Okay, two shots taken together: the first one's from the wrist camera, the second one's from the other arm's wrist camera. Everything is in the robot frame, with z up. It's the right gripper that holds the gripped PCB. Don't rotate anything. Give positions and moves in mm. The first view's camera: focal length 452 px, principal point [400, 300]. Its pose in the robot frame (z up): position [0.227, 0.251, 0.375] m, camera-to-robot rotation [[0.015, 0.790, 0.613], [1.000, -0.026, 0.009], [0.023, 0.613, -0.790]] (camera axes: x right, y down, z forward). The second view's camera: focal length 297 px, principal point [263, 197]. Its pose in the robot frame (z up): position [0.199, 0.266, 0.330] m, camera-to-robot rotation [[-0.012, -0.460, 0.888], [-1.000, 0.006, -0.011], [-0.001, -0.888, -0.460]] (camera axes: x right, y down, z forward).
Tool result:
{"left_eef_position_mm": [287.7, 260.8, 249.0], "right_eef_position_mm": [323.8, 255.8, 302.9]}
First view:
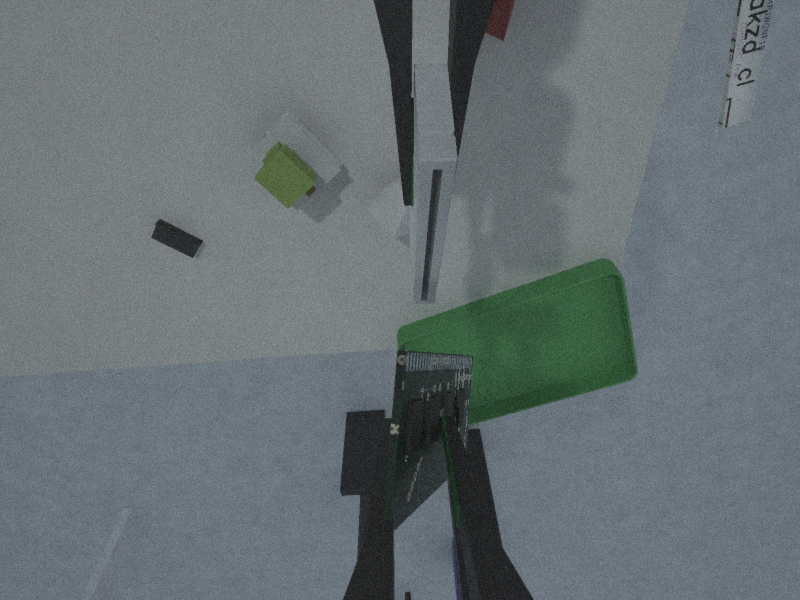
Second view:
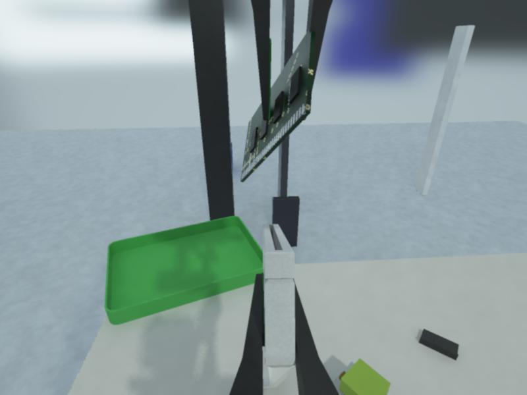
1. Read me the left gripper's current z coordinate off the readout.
249.0
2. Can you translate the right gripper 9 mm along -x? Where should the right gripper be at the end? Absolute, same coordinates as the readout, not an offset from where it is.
[314.8, 255.8, 302.9]
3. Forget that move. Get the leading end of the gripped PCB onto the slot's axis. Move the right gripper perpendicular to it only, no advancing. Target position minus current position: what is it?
[-1.5, -2.5, 0.8]
